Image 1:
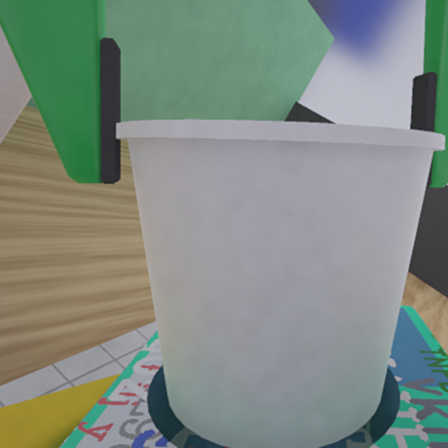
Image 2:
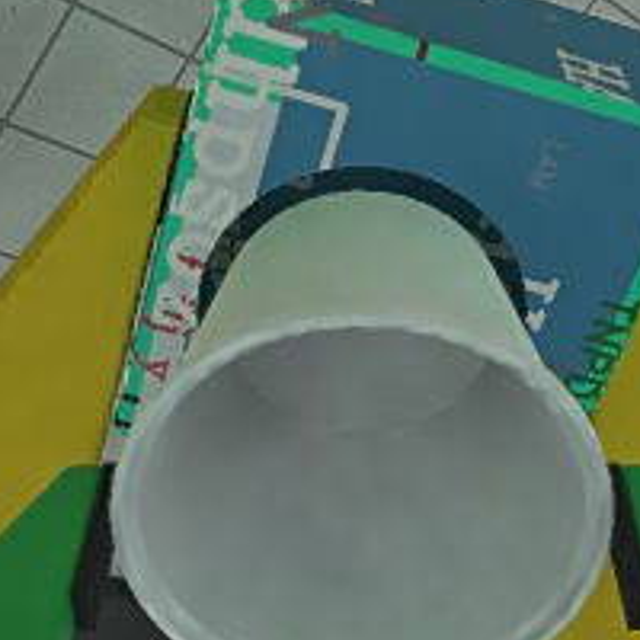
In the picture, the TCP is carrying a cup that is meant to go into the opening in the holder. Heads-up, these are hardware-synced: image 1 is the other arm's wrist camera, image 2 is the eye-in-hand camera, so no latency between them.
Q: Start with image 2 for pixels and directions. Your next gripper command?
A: It's lined up and straight, so guide it straight in.

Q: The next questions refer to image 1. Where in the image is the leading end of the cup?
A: (276, 376)

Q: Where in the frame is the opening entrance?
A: (276, 377)

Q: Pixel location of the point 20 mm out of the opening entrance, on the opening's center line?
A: (279, 266)

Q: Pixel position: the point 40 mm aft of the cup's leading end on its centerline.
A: (283, 149)

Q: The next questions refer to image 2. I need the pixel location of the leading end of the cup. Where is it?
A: (361, 320)

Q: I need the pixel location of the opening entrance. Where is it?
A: (361, 319)

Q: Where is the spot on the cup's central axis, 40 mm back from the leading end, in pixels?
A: (361, 514)

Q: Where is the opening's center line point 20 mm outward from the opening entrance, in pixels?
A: (361, 406)

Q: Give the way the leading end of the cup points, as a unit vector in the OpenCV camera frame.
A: [0.00, -0.55, 0.83]

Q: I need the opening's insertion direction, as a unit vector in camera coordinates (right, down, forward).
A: [0.00, -0.55, 0.83]

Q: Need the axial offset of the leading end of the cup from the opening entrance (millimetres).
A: 0.1 mm

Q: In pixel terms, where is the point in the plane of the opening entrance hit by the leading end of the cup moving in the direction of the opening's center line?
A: (361, 319)

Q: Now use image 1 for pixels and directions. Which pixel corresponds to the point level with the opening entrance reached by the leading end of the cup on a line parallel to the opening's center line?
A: (276, 377)
